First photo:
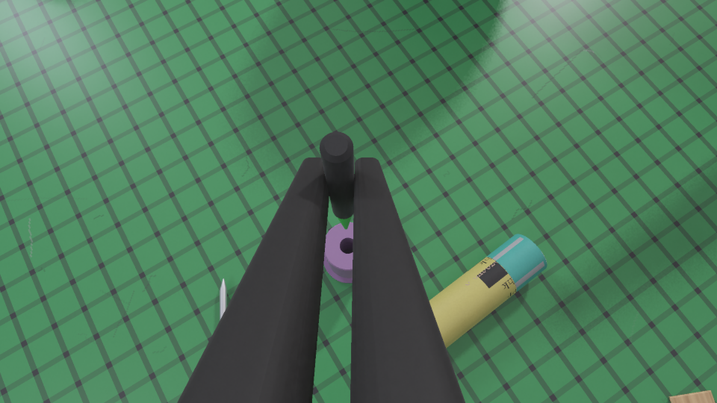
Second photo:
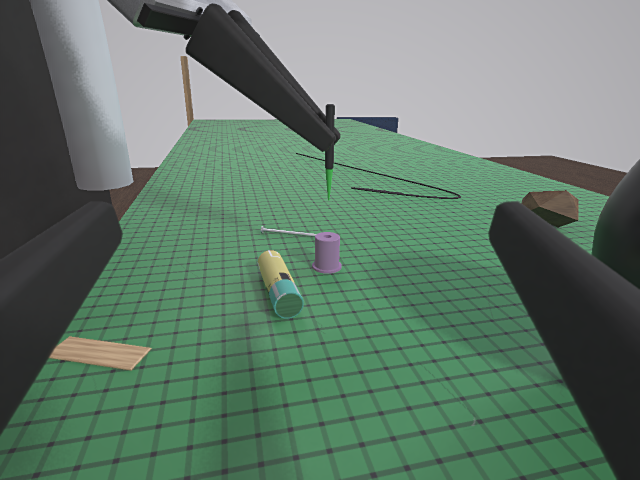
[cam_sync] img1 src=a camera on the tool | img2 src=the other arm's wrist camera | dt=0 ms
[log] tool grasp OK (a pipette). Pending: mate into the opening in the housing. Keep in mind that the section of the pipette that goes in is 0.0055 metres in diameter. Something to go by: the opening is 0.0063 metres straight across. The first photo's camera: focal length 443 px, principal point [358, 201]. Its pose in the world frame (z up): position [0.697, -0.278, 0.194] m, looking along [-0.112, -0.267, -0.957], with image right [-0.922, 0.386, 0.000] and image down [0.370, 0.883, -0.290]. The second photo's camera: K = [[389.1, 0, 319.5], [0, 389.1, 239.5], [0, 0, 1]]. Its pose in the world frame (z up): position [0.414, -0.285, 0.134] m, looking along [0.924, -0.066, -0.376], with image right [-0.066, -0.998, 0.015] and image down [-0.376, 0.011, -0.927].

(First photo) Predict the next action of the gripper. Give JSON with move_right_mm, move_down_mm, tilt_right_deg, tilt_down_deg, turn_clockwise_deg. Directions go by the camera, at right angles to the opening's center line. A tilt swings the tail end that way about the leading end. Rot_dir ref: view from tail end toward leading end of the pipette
{"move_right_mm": 0.0, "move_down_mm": 0.3, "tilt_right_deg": 0, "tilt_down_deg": 0, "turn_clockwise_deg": 0}
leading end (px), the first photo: [346, 228]
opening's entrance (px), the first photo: [347, 245]
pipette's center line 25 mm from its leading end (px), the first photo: [343, 207]
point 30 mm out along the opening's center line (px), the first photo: [345, 227]
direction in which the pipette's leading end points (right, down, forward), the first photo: [0.00, 0.28, 0.96]
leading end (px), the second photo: [328, 200]
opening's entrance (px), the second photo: [327, 236]
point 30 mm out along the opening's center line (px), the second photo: [328, 198]
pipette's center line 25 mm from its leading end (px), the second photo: [329, 166]
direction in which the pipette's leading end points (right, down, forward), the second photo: [-0.01, 0.93, 0.37]
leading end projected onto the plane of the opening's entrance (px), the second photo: [327, 236]
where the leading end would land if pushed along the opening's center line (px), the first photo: [348, 245]
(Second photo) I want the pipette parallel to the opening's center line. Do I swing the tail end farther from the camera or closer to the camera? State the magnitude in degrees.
0°
